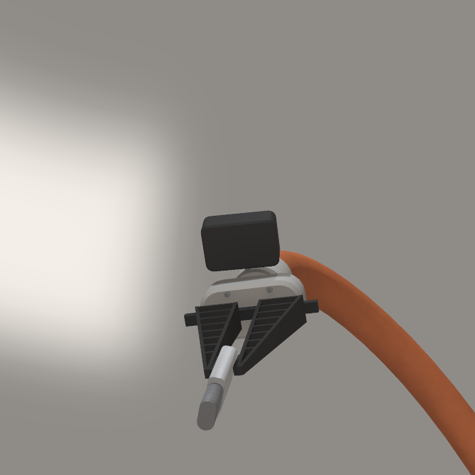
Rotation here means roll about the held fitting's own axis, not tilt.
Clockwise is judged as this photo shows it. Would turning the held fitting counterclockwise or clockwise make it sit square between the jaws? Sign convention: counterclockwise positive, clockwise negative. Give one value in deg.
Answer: +20
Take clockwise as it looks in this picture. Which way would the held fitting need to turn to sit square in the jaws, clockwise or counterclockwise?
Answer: counterclockwise
